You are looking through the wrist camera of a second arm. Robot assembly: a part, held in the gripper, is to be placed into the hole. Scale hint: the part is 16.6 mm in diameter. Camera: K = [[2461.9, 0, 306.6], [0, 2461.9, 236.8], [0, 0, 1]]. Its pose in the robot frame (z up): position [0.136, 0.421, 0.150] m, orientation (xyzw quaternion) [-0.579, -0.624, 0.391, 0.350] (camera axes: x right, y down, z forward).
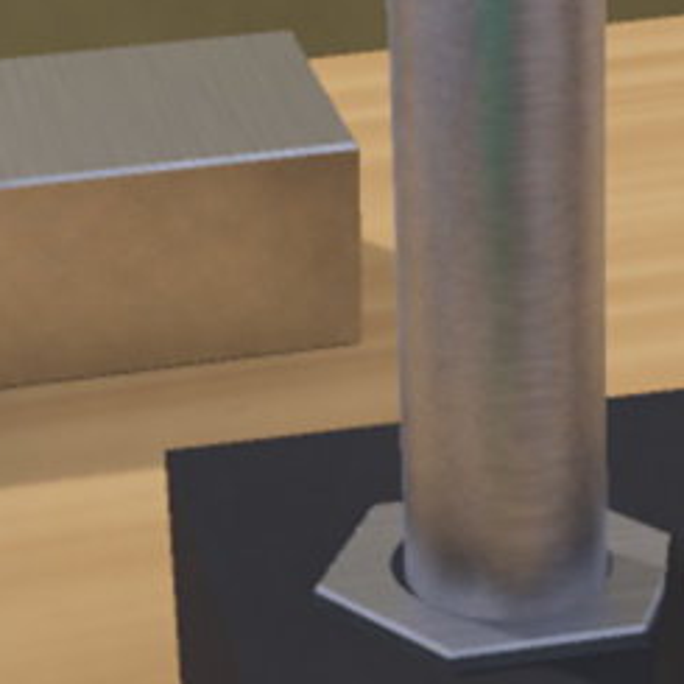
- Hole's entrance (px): (501, 561)
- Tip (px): (505, 571)
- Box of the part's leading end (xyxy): [406, 527, 606, 619]
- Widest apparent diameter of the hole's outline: 222 px
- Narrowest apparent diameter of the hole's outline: 102 px
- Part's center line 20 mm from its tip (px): (501, 347)
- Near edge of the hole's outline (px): (501, 615)
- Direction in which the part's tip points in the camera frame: [0.04, 0.94, 0.33]
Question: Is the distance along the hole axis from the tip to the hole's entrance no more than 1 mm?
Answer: Yes
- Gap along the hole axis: 0.2 mm
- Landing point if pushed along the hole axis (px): (505, 573)
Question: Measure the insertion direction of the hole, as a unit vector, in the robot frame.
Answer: [0.12, 0.04, -0.99]
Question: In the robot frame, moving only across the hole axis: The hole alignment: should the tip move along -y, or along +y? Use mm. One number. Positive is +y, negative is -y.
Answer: -0.4
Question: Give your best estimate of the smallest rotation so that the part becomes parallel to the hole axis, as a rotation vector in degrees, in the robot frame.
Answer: [0, 0, 0]
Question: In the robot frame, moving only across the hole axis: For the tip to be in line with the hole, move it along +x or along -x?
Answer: -x
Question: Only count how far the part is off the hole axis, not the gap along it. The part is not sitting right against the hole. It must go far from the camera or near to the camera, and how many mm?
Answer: Far from the camera, by 2.1 mm.
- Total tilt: 0°
